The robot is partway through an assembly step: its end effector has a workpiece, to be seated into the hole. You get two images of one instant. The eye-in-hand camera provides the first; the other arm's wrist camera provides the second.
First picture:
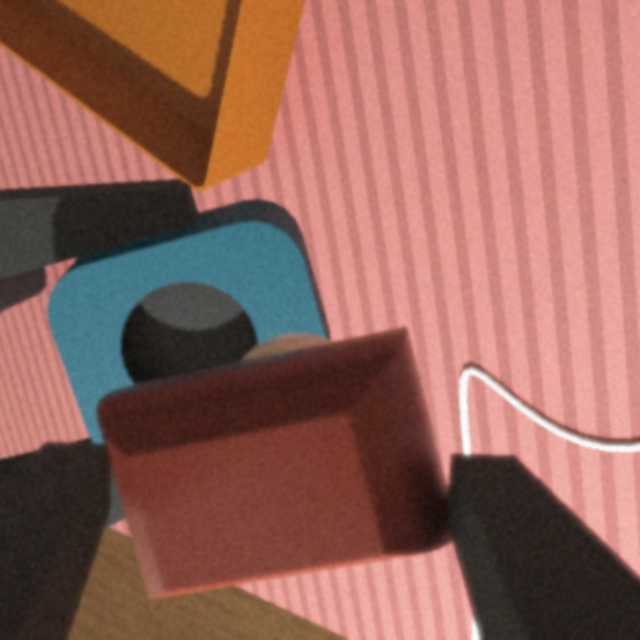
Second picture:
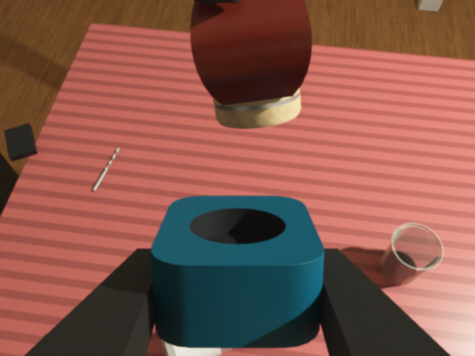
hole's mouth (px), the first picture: [189, 348]
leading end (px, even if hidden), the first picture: [302, 407]
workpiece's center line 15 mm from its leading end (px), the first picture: [281, 450]
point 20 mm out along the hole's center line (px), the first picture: [172, 403]
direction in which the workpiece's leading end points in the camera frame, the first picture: [0.18, -0.15, 0.97]
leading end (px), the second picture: [258, 115]
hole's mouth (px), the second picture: [237, 224]
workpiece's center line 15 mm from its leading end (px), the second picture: [250, 47]
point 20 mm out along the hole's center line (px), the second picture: [237, 127]
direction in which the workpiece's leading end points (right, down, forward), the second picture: [0.13, 0.91, 0.40]
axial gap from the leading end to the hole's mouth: 20.1 mm
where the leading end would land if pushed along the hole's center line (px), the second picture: [257, 200]
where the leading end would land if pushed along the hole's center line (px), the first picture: [301, 351]
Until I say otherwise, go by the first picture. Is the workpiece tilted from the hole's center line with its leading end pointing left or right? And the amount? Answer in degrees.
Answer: 10 deg right
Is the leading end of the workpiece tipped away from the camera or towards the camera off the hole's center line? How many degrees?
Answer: 4 deg away
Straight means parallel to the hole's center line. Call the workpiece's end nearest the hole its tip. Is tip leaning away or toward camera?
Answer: away
